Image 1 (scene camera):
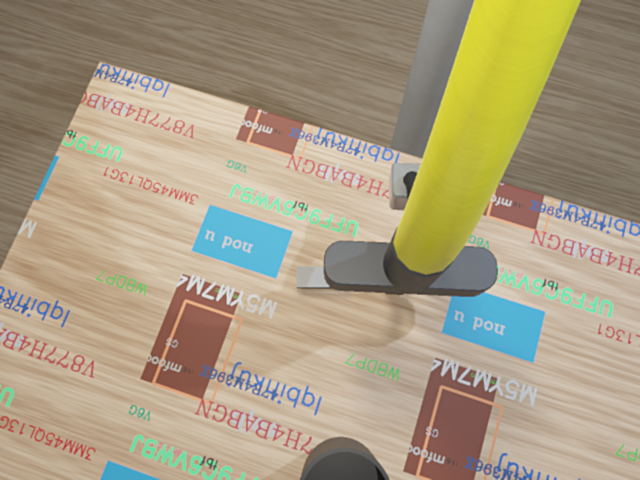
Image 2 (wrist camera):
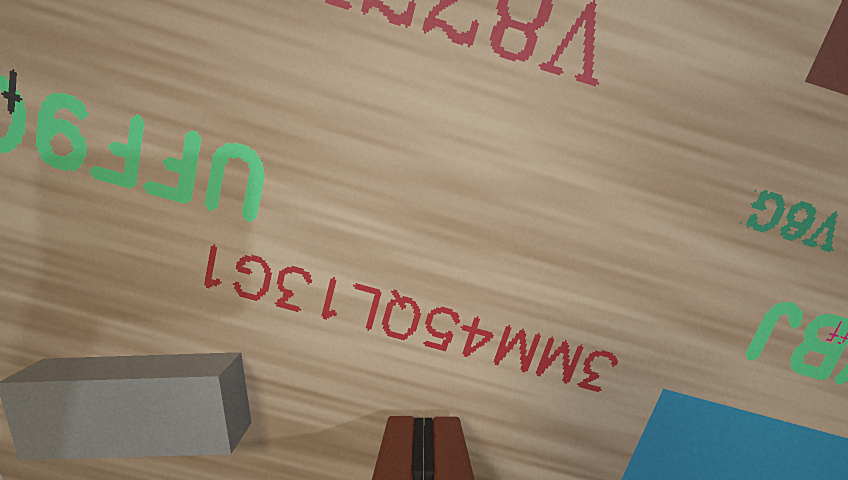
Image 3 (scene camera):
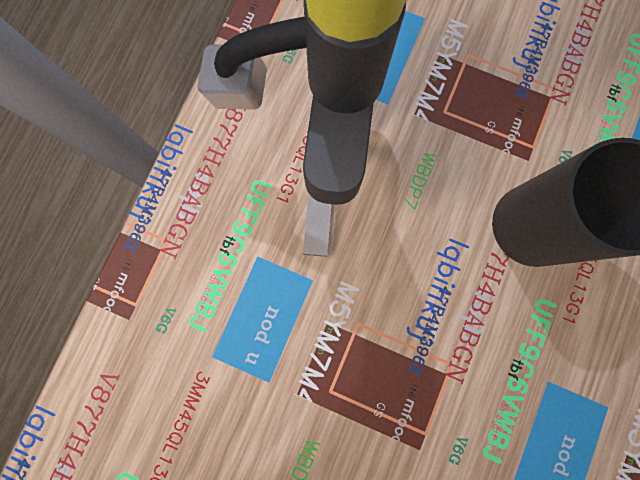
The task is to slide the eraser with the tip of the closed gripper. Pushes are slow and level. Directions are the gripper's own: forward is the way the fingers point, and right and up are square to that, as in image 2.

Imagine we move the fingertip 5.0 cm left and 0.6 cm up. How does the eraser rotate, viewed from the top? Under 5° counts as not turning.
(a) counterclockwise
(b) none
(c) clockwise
b
